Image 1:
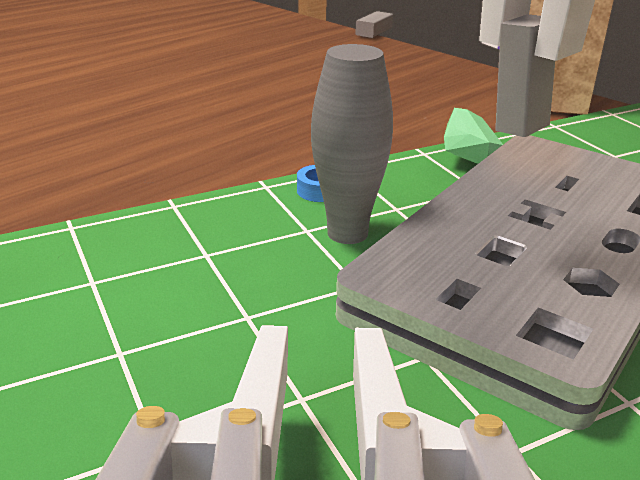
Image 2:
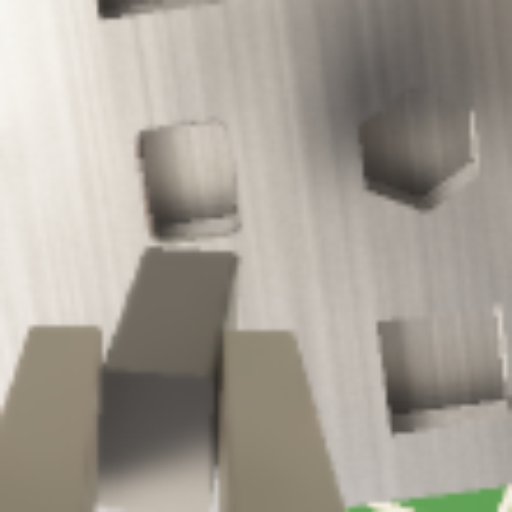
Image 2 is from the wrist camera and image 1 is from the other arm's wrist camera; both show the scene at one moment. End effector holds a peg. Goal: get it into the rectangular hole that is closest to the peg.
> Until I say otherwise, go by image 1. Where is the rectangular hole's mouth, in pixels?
(501, 250)
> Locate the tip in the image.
(522, 127)
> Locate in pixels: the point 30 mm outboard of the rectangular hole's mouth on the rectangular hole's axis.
(517, 157)
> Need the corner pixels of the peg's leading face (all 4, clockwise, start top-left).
(494, 130), (520, 117), (551, 124), (525, 137)
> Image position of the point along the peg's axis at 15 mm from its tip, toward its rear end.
(526, 71)
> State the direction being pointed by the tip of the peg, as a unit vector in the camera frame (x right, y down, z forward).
[0.07, 0.88, 0.47]
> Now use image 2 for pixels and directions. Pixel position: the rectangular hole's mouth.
(188, 182)
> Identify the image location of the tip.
(188, 311)
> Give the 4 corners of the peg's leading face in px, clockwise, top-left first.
(141, 246), (240, 252), (235, 375), (139, 368)
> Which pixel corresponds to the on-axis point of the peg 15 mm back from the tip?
(171, 377)
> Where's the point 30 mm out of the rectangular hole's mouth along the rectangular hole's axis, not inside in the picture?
(189, 277)
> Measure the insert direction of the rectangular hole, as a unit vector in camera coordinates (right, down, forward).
[0.01, -0.27, 0.96]
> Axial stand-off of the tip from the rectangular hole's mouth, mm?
38.7 mm
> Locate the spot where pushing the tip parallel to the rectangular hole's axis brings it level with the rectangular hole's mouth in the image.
(187, 182)
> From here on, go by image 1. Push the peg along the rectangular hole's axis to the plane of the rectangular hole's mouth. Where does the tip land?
(501, 250)
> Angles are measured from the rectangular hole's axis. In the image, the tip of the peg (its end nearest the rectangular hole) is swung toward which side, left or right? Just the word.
right
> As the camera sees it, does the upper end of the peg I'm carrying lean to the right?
No
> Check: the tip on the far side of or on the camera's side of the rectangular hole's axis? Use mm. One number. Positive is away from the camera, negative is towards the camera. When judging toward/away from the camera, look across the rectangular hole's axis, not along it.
0.0
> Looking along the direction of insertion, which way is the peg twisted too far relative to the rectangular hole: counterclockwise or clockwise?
clockwise
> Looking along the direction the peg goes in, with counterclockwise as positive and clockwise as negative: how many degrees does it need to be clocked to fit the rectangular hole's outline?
10°
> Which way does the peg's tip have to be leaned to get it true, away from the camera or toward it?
Away
